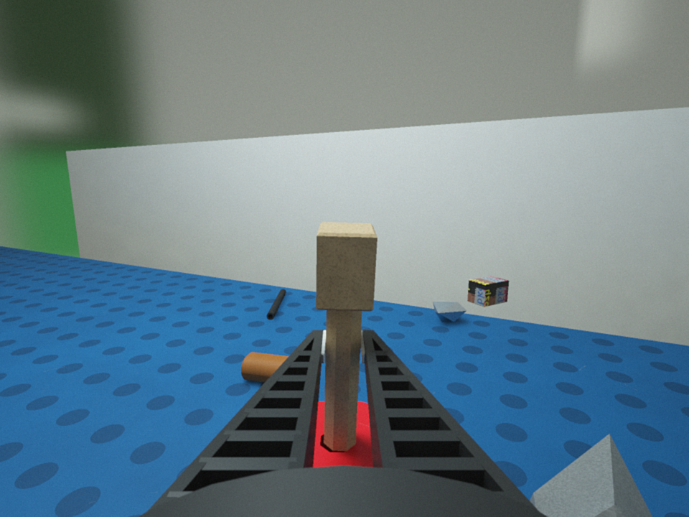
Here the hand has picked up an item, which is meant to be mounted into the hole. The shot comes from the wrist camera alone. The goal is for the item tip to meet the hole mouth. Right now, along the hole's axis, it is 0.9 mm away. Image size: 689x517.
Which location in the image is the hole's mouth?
[337, 440]
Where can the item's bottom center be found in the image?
[339, 438]
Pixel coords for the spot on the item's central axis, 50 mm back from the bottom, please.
[343, 333]
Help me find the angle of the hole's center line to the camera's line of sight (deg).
53°
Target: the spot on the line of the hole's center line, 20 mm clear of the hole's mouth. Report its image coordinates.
[336, 398]
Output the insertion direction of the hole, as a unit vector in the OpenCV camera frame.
[0.00, 0.98, 0.18]
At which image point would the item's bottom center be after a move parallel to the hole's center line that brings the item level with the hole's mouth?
[339, 440]
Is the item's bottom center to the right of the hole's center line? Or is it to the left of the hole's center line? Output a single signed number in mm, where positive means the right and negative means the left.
1
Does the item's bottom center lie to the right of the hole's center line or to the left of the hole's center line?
right
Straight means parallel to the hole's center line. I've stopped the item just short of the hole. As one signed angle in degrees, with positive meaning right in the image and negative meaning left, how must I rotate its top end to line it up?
-2°
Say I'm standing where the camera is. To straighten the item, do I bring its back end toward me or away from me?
Away
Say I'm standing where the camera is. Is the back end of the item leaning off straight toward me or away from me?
Toward
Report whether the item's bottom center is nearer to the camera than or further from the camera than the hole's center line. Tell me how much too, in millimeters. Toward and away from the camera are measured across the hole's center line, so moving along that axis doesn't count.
0 mm
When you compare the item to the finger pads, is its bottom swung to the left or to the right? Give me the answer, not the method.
left
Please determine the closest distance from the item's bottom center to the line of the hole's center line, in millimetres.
1 mm
